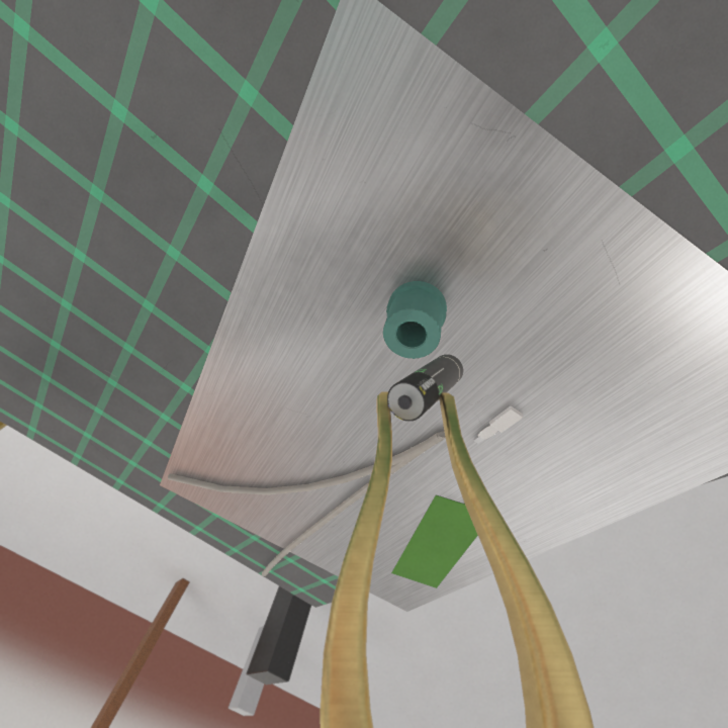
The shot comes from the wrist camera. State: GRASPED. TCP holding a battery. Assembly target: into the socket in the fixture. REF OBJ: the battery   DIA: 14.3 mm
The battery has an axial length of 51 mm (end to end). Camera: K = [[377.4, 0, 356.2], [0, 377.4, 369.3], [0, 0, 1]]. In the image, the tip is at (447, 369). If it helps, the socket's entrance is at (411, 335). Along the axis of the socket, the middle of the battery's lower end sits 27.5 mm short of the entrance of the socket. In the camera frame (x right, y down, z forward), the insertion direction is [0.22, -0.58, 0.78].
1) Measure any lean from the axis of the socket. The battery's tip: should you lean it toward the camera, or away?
toward

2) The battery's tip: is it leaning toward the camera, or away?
away

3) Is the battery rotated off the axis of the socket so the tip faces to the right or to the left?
right

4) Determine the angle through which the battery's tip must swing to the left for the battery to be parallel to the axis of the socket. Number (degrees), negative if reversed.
17.4

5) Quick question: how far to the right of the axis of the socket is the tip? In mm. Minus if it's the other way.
20

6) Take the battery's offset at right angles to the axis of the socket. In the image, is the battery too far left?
No

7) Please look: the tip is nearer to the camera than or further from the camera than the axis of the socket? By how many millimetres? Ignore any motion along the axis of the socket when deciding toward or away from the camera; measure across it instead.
1 mm nearer
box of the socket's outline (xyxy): [396, 322, 426, 347]
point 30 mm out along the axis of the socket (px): (404, 368)
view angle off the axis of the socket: 31.1 degrees
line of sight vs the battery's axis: 20.8 degrees
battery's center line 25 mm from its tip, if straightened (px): (445, 405)
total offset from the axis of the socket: 20 mm
